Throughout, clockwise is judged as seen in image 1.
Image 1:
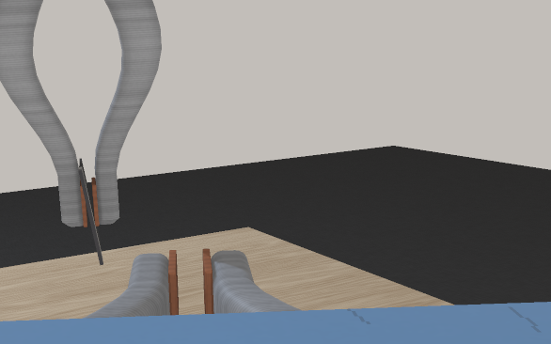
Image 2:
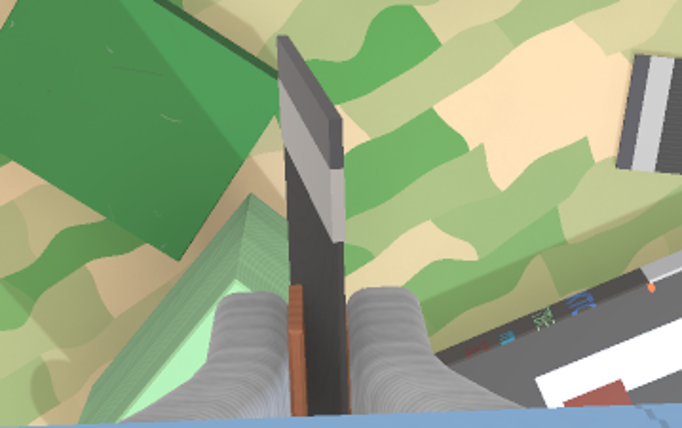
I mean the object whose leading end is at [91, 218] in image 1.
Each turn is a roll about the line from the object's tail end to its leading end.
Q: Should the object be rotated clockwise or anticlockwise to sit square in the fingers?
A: Clockwise
